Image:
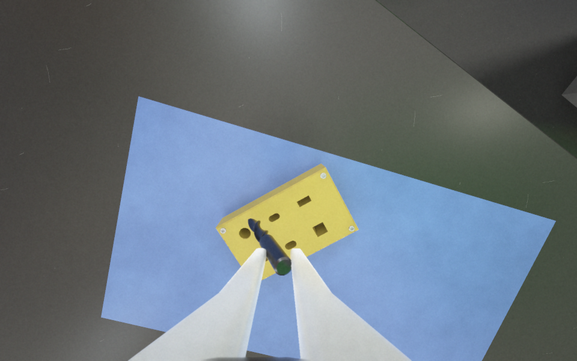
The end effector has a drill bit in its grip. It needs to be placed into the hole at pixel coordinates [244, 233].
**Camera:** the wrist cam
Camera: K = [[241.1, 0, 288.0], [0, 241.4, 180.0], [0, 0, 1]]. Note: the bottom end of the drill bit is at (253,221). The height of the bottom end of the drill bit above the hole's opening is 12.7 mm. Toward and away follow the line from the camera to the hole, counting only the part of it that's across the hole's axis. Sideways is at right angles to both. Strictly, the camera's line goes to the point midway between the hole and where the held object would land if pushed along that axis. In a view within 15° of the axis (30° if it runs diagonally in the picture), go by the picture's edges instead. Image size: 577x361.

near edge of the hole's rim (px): (246,228)
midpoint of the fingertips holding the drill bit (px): (278,253)
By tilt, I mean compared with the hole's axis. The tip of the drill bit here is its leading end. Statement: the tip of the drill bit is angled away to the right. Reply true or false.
false
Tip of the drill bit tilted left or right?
Left
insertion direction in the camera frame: [-0.02, -0.19, 0.98]
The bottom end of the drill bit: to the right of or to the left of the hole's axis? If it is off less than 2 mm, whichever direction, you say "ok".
right
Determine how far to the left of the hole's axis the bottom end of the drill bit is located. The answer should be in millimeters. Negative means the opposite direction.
-3.6
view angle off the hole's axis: 25°
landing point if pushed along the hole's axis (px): (255,216)
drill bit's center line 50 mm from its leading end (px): (267,242)
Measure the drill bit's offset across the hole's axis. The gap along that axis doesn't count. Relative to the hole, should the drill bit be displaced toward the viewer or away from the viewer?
Away from the viewer
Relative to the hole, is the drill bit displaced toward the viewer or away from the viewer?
Toward the viewer
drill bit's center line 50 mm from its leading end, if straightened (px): (244,249)
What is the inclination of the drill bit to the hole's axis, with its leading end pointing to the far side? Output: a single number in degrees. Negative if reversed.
10
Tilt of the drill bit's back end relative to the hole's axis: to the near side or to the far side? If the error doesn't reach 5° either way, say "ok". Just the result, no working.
near side
